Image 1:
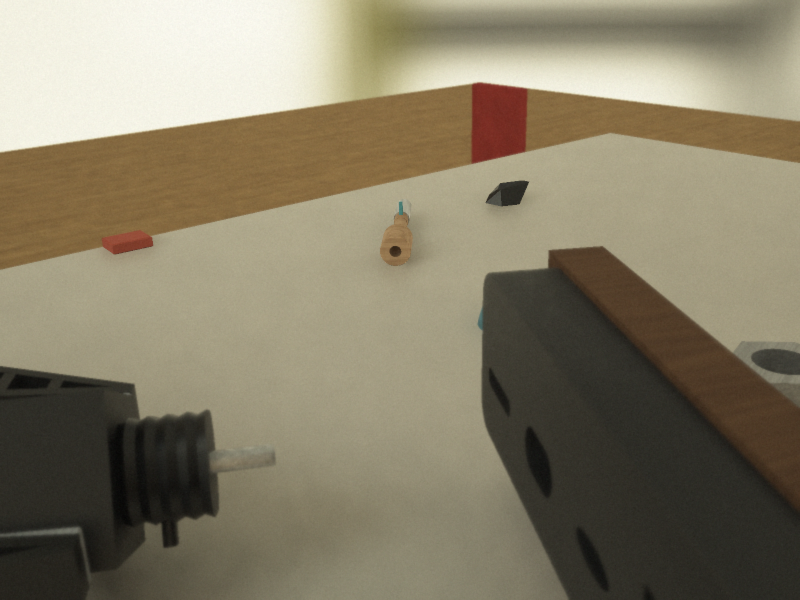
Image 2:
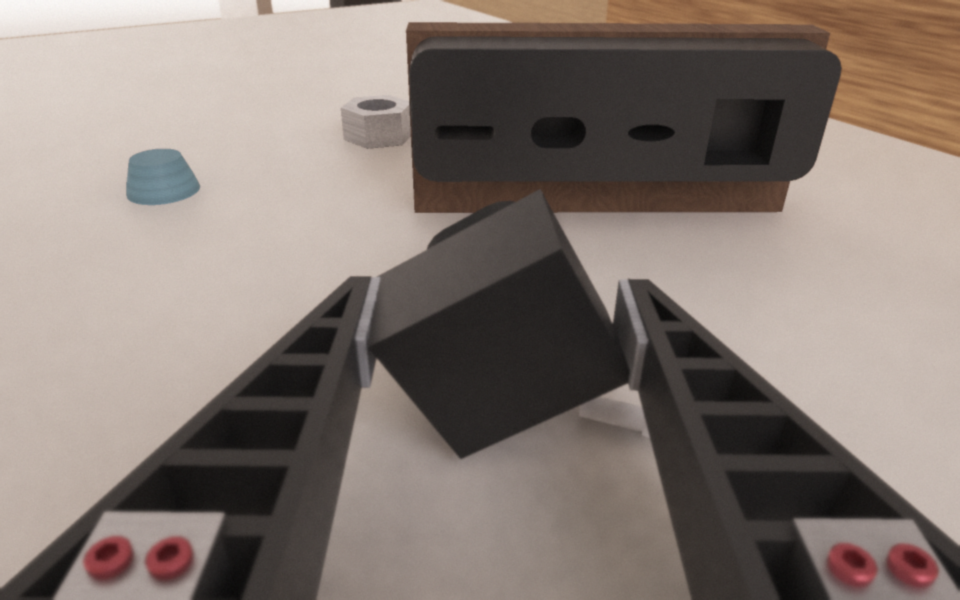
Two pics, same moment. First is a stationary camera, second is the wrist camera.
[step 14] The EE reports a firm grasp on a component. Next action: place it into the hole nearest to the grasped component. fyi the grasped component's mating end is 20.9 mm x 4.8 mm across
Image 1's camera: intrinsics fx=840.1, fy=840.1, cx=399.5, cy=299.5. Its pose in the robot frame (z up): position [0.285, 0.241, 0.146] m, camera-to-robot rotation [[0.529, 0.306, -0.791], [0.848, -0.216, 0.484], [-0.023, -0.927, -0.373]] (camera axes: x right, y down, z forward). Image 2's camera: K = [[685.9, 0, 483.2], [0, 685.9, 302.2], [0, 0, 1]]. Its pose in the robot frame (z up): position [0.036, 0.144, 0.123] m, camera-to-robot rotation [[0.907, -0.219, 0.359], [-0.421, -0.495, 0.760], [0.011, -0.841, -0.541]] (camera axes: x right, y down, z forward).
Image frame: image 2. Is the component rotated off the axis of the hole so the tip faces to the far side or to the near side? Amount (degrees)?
0 degrees

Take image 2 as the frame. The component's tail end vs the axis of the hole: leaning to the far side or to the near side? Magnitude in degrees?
0 degrees

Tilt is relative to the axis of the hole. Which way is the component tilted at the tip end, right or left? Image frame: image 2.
Left

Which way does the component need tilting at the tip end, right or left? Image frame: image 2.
Right

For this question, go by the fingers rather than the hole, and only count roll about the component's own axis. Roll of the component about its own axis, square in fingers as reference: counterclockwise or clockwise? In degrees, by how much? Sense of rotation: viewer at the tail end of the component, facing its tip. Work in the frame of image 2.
30 degrees counterclockwise

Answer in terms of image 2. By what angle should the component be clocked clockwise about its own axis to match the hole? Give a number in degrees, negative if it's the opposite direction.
30

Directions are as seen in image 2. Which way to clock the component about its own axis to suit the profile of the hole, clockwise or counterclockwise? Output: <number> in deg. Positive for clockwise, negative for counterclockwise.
30

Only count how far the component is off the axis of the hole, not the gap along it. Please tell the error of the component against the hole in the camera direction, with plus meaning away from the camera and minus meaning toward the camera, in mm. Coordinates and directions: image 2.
+8.9 mm

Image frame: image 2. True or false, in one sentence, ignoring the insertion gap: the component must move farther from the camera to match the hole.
False, it must not move farther from the camera.
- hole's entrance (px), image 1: x=499, y=391
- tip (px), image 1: x=274, y=453
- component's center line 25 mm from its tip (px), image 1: x=172, y=466
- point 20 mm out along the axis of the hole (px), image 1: x=423, y=398
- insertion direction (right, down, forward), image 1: [0.99, -0.08, 0.13]
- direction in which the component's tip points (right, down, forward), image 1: [0.98, -0.09, 0.17]
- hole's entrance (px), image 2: x=464, y=132
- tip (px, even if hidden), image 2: x=484, y=228
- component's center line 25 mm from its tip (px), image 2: x=491, y=271
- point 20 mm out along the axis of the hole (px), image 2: x=465, y=152
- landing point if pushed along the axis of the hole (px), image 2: x=479, y=155
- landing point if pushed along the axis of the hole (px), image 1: x=503, y=430

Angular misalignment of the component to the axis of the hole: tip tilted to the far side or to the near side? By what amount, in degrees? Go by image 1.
2 degrees to the far side

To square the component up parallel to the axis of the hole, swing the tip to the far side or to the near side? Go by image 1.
near side

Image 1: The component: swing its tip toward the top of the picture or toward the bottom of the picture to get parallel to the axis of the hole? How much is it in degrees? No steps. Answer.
1 degree down

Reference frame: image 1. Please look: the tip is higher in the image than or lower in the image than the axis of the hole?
lower

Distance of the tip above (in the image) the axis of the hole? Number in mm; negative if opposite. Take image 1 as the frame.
-10.2
